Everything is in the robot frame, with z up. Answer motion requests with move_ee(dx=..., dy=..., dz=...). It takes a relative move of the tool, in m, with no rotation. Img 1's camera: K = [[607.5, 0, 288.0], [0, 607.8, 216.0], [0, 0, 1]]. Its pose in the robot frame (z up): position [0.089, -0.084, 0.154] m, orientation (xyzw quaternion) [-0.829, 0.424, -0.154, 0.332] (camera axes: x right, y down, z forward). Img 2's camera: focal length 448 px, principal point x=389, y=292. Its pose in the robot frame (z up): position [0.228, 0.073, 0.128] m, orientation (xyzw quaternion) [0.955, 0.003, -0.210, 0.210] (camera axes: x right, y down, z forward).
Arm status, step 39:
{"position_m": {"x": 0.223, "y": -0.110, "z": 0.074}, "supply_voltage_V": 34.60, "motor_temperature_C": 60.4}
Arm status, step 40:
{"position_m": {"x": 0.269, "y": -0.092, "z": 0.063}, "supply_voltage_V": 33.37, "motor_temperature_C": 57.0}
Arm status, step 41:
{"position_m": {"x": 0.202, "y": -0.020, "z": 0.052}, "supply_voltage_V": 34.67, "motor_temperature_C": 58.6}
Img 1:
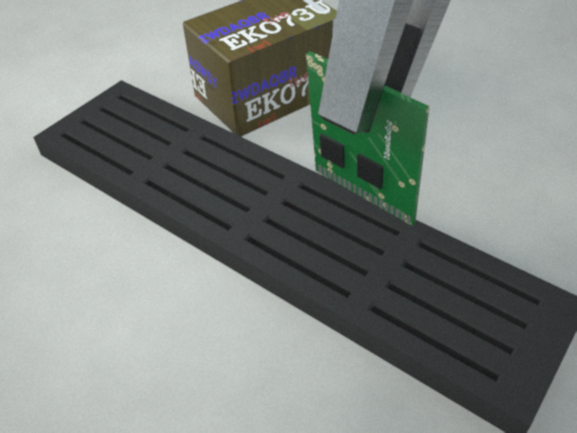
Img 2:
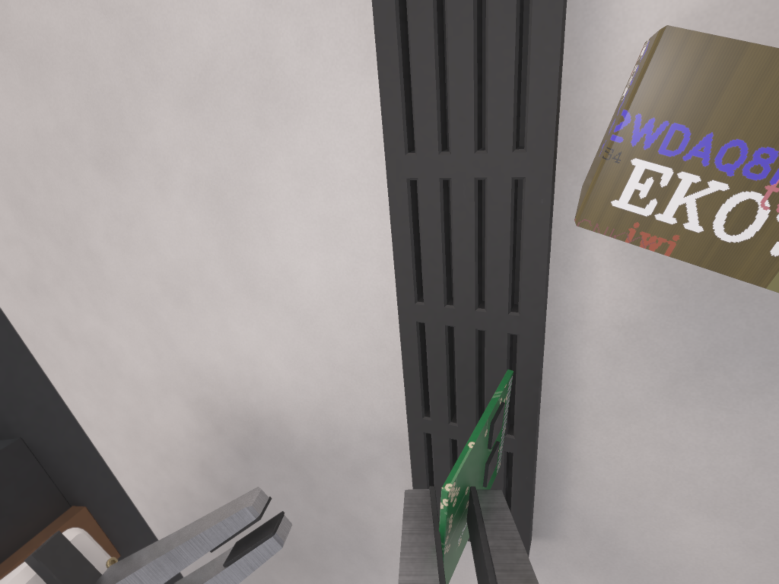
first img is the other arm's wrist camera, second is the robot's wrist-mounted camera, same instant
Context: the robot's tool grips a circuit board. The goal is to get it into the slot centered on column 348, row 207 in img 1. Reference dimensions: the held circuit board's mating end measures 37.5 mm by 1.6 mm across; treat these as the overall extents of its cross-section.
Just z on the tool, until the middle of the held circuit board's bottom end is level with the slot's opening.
move_ee(dx=0.000, dy=0.000, dz=-0.009)
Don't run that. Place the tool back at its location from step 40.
move_ee(dx=0.067, dy=-0.072, dz=0.011)
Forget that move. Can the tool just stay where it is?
move_ee(dx=0.000, dy=0.000, dz=0.000)
